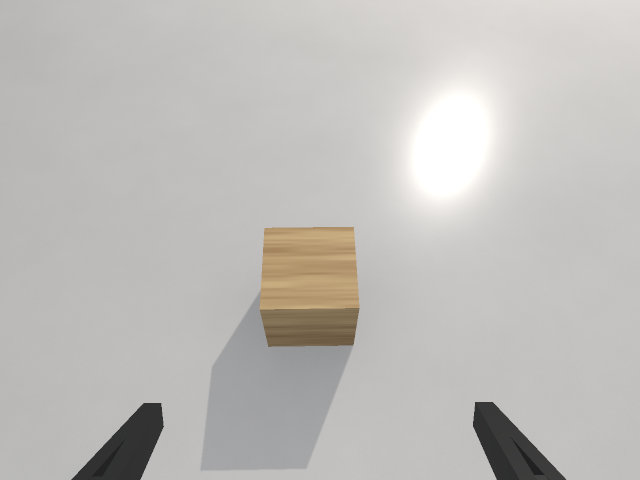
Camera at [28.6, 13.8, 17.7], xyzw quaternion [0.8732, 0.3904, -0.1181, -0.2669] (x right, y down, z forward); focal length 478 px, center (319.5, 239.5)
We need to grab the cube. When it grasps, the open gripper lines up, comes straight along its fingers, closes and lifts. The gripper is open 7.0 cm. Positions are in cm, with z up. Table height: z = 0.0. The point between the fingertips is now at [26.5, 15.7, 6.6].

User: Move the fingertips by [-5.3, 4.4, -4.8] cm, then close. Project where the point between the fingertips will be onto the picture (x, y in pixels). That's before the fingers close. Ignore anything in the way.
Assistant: [312, 262]

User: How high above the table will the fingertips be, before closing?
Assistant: 1.7 cm

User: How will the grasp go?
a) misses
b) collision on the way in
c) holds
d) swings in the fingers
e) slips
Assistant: c

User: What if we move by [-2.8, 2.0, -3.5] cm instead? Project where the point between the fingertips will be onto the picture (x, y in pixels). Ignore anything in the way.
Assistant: [307, 334]

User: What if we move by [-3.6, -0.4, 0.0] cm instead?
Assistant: [211, 314]

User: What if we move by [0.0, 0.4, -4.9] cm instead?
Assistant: [329, 446]
